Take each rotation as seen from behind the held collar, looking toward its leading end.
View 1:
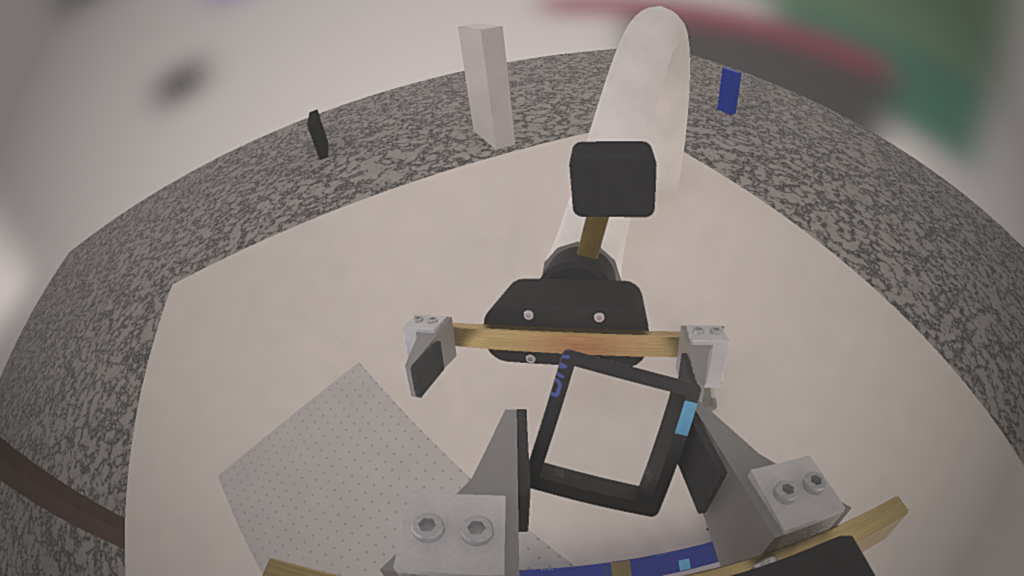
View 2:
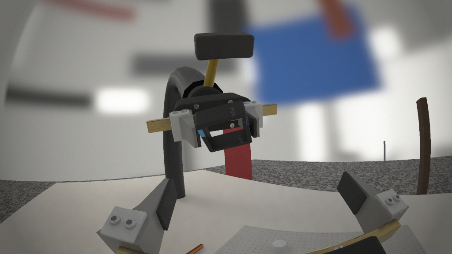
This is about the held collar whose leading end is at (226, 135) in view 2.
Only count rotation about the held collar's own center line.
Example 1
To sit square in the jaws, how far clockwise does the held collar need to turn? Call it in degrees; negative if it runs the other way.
-16.5

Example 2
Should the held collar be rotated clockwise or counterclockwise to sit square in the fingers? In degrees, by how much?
Counterclockwise, 16.5°
